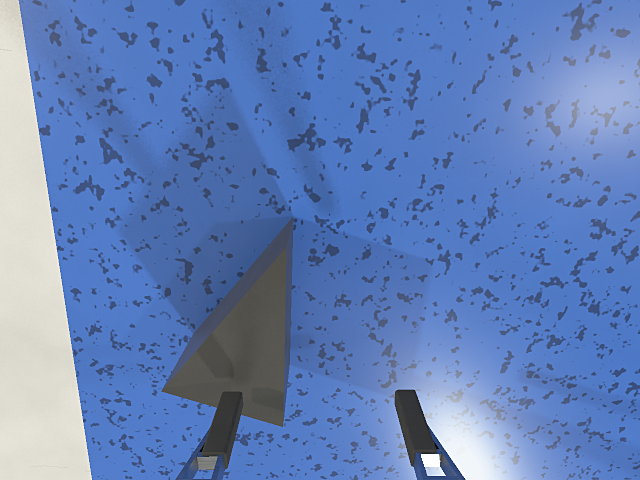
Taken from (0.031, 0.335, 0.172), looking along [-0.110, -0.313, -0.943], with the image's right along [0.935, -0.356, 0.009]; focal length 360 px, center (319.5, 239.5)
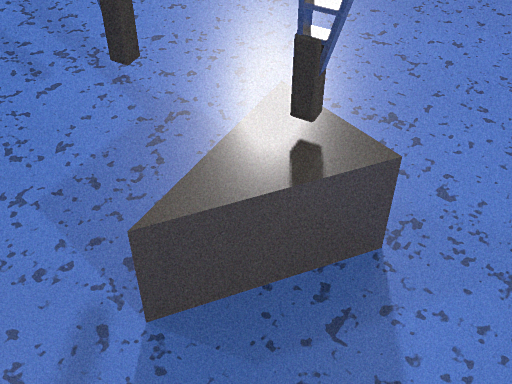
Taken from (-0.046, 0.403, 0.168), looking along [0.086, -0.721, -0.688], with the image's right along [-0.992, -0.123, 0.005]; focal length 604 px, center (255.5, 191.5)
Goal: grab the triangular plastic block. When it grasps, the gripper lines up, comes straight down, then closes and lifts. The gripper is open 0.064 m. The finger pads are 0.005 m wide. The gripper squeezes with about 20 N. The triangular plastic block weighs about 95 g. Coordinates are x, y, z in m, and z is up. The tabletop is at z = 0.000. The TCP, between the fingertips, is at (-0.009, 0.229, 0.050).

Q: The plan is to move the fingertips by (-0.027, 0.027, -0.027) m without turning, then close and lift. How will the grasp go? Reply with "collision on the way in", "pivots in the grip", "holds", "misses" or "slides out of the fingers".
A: holds
